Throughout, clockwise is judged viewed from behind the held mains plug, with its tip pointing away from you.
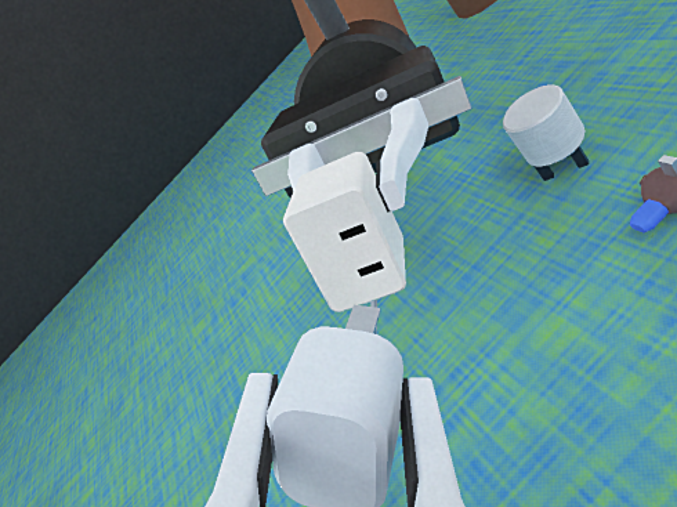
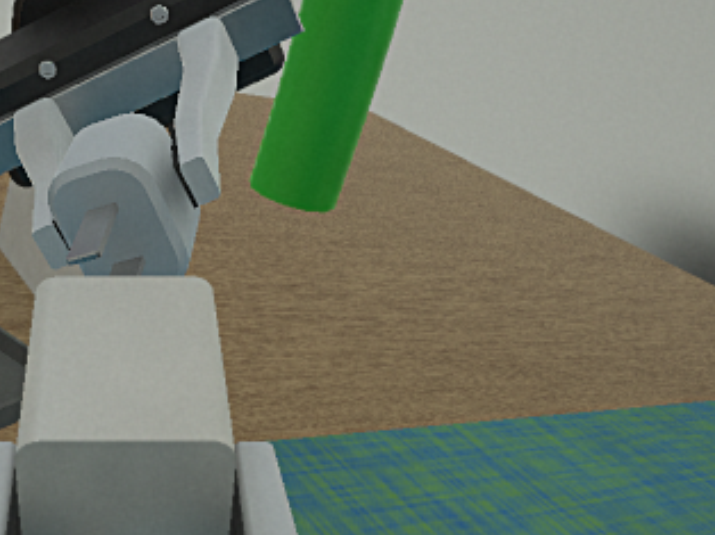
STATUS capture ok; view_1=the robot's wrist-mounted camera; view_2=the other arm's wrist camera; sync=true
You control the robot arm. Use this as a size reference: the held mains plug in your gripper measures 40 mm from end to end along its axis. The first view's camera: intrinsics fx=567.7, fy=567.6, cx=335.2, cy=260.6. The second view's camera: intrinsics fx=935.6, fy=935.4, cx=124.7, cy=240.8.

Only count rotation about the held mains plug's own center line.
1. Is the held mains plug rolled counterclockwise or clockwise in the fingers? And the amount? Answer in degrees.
3° counterclockwise
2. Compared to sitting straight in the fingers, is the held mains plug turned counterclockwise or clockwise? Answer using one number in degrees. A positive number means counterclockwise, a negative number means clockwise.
3
